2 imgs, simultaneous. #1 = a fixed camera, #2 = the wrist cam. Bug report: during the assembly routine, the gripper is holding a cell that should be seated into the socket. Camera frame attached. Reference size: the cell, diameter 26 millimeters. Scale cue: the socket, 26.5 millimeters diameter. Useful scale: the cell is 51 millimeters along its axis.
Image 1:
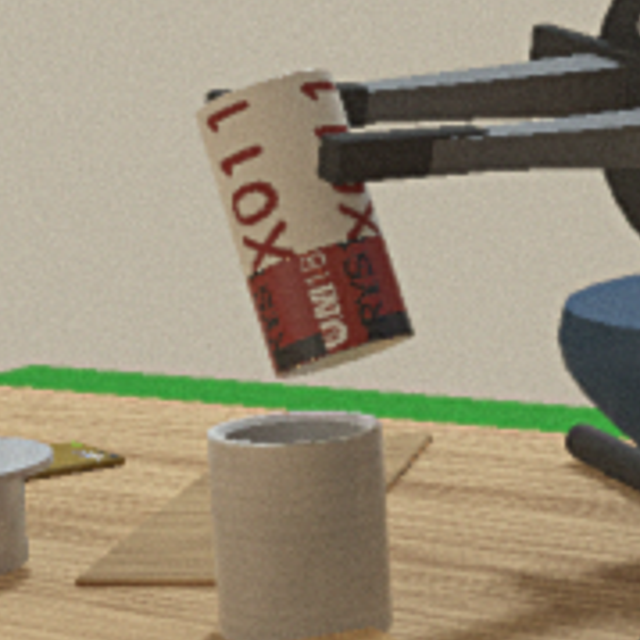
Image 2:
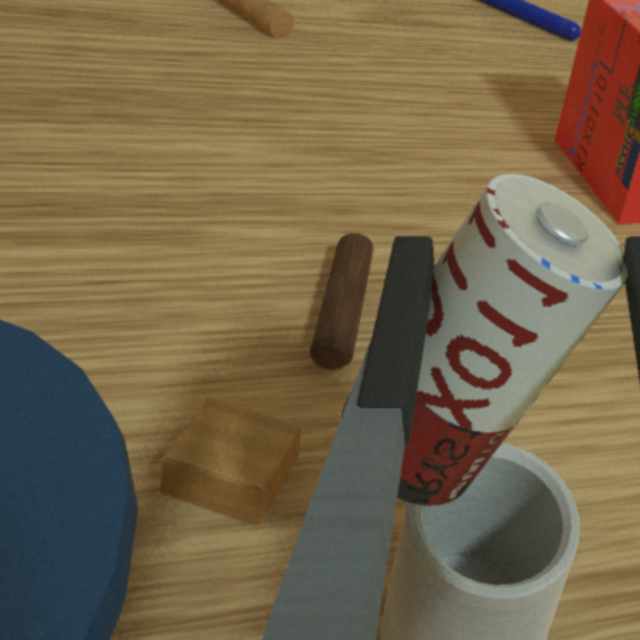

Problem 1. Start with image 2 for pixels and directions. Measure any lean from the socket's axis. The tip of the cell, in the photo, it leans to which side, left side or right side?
left
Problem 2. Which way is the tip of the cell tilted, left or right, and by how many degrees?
Left, 19 degrees
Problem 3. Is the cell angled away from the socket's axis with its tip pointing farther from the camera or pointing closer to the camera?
Closer
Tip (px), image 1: (345, 357)
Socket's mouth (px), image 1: (294, 427)
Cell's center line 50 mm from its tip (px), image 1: (263, 93)
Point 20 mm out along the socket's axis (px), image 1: (287, 318)
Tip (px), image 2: (408, 439)
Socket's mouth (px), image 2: (494, 511)
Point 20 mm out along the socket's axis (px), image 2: (514, 433)
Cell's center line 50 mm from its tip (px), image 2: (560, 226)
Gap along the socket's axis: 15 mm
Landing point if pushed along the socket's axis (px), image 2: (397, 496)
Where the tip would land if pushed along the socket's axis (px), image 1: (350, 439)
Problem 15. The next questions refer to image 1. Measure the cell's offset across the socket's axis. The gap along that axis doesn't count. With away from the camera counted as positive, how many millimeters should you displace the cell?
15 mm
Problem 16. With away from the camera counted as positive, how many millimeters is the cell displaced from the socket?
-15 mm
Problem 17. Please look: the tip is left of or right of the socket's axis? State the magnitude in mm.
Right, 10 mm
